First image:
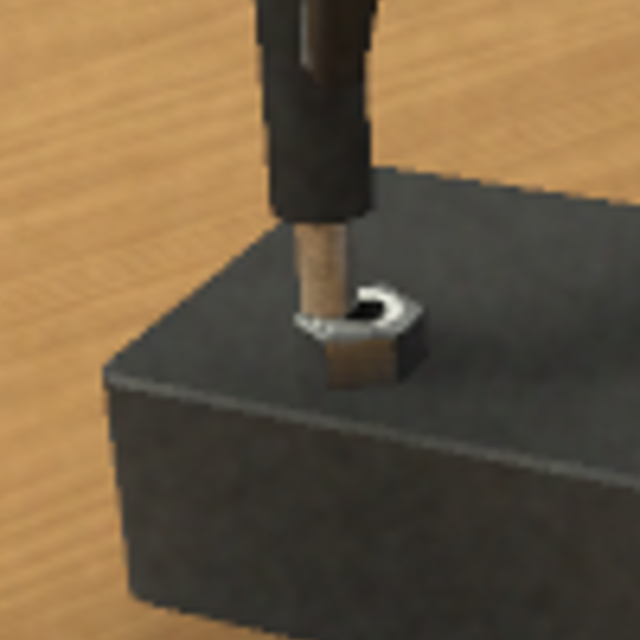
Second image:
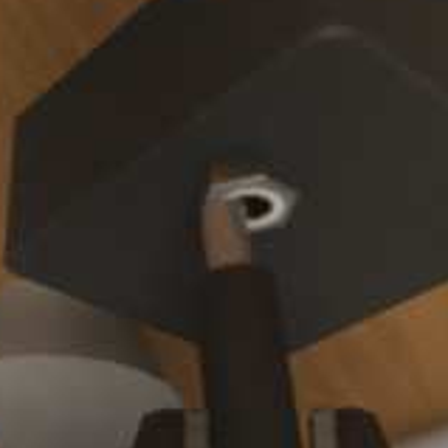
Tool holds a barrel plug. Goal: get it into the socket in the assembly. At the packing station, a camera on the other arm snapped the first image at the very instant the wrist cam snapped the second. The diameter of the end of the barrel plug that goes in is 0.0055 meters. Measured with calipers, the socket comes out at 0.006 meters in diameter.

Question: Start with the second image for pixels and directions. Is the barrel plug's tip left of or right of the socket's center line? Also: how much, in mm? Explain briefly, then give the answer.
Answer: Tip at (221, 205), socket at (249, 207)
Gap along the axis ≈ 2.0 mm
Pushed straight in, it lands at (221, 192)
Its miss has a component of 27.3 px left
Scale that way ≈ 8.11 px/mm
Offset = 27.3 / 8.11 = 3.4 mm
So: 3.4 mm left
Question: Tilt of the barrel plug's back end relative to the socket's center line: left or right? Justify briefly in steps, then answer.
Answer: Tip at (221, 205)
20 mm back along its center line: (242, 355)
If it were straight, that would be at (229, 354)
The difference has a component of 13.3 px right
At about 8.97 px/mm, that's 13.3 / 8.97 = 1.5 mm
Its back end leans asin(1.5 / 20) = 4° that way, so its tip points left
So: right
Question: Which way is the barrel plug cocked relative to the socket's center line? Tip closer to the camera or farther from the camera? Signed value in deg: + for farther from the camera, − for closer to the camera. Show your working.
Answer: If it were straight, the barrel plug would be seen about 56° from end-on
It's seen about 57° from end-on
Its back end leans 57 - 56 = 1° farther from the camera, so its tip points closer to the camera
So: -1
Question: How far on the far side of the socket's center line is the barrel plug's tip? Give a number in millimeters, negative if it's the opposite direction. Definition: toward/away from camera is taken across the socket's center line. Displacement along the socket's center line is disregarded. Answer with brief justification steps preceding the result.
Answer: The second image: tip at (221, 205), socket at (249, 207)
The first image: tip at (330, 314), socket at (358, 311)
Let g be the gap along the axis, d the offset away from the second image's camera, and s the offset to the right in the second image
s ≈ -3.4 mm
In the second image it looks -0.5 mm out along the axis: 0.83 g + 0.56 d + 0.01 s = -0.5
In the first image it looks -2.7 mm across the axis (right is positive): 0.96 d - 0.28 s = -2.7
Solving: g = 2.0 mm, d = -3.8 mm
So: -3.8
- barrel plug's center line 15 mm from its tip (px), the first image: (320, 167)
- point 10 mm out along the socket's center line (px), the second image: (254, 276)
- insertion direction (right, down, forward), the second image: [-0.01, -0.87, 0.49]
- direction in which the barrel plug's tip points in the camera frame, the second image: [-0.09, -0.88, 0.47]
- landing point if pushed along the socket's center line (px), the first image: (332, 332)
